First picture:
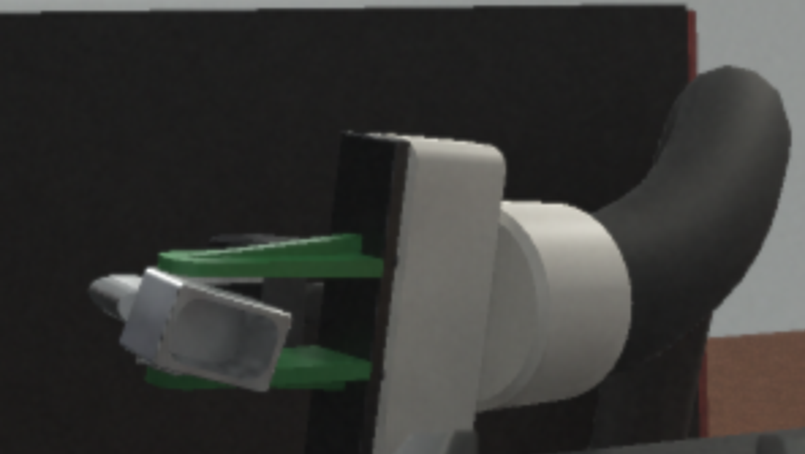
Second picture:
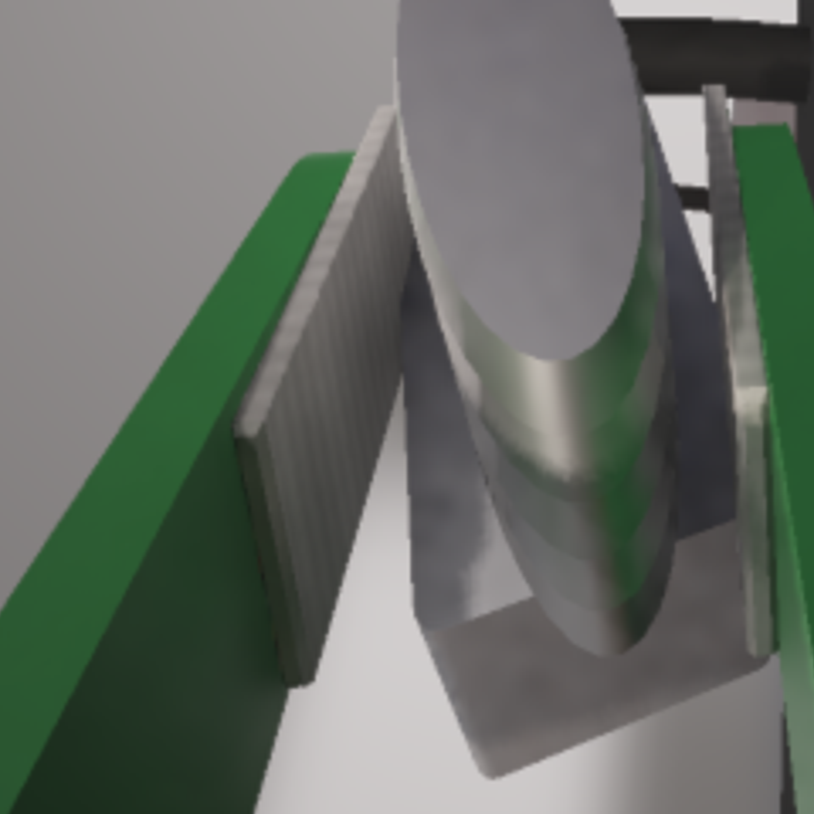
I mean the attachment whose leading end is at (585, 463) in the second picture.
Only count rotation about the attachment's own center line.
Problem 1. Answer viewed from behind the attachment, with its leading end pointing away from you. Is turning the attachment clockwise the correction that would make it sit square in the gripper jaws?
Yes
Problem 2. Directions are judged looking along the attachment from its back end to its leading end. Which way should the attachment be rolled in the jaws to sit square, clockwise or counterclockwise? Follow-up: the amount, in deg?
14° clockwise
